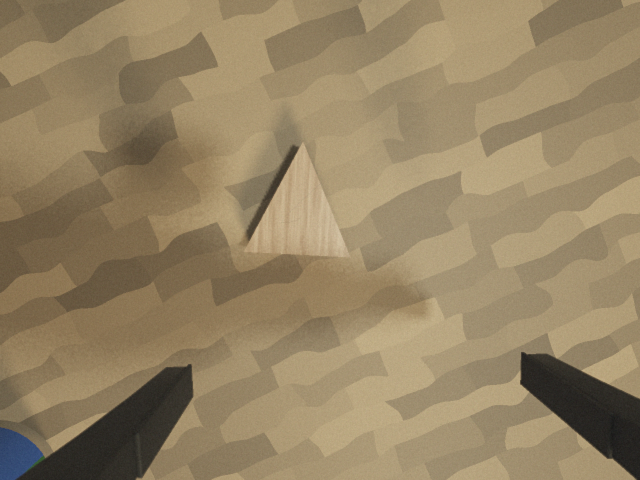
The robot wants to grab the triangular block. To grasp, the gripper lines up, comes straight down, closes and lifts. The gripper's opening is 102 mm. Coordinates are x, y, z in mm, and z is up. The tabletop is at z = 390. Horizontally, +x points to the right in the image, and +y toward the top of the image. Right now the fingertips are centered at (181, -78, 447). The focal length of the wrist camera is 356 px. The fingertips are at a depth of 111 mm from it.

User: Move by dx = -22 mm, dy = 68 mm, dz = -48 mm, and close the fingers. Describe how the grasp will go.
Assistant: It's held firmly, and lifts cleanly.

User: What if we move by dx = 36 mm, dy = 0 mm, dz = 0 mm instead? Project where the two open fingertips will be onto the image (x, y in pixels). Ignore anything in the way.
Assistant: (310, 378) and (633, 367)

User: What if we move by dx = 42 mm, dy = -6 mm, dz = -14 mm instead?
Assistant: (326, 375) and (613, 365)

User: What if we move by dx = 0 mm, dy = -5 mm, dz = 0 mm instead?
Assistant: (193, 396) and (519, 384)

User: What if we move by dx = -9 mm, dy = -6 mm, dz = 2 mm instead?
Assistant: (162, 400) and (493, 388)

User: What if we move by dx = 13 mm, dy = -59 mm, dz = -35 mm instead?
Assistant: (257, 473) and (496, 463)

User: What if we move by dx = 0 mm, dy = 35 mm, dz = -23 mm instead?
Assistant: (210, 257) and (489, 249)

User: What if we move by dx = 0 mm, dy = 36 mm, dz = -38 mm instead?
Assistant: (221, 250) and (471, 243)
